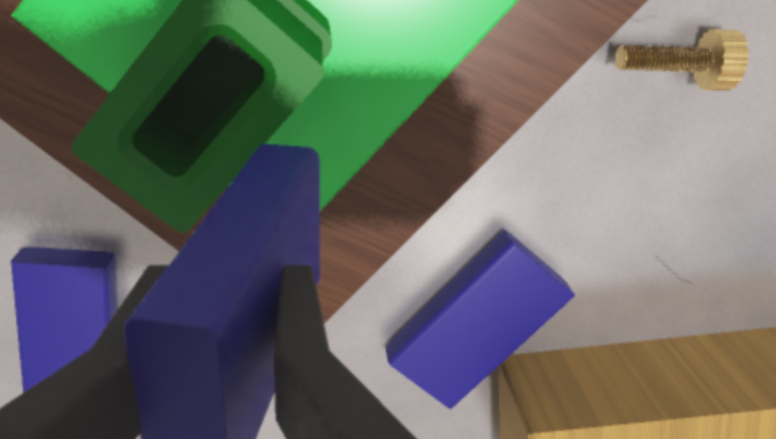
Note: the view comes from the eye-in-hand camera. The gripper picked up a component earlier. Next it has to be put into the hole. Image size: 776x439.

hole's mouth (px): (195, 111)
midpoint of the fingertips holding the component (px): (231, 299)
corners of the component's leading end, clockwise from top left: (256, 142), (319, 147), (320, 285), (262, 279)
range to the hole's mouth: 13.2 cm
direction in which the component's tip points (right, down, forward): [0.19, -0.45, 0.87]
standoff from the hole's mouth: 13.6 mm
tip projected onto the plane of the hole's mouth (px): (292, 188)
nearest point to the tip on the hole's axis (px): (182, 132)
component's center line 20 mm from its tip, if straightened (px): (284, 271)
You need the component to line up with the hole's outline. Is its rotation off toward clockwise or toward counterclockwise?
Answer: It's off toward counterclockwise.
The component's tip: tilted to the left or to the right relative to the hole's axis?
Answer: right
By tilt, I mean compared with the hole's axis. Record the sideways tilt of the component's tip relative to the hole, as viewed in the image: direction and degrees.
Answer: Right, 10°
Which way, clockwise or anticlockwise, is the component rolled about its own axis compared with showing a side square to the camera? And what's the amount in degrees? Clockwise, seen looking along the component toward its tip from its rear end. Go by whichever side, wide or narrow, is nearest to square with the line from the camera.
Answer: 26 deg anticlockwise
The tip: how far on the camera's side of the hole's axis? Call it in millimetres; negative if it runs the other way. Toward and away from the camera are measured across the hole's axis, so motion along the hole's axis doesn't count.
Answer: -8.4
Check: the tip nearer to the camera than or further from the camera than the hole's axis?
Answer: further
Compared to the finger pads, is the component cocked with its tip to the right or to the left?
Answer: right
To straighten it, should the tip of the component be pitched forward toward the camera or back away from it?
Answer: The tip should be pitched back away from the camera.
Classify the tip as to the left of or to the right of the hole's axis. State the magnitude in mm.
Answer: 19.9 mm right
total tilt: 13 deg
